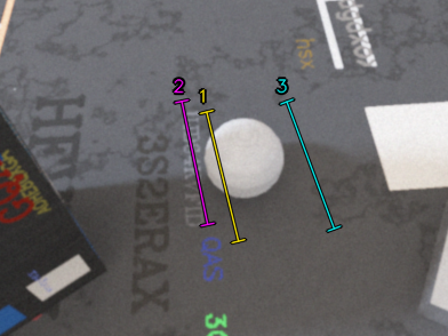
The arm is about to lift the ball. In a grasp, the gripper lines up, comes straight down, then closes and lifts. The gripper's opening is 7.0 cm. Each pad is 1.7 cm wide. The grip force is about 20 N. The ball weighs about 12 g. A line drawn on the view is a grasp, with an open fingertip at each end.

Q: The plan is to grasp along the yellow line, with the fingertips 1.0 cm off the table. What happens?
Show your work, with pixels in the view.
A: Open fingertips: [206, 112] and [238, 241]
Way in: clear.
The fingers overlap it by 2.4 cm from their tips.
Width at the pads: 3.3 cm
Once gripped, the pads press on it head-on.
Weight: about 12 g
Center of mass: [244, 158], 1.0 cm horizontally from the middle of where it's gripped
The pads can hold that.
Answer: It's held firmly, and lifts cleanly.
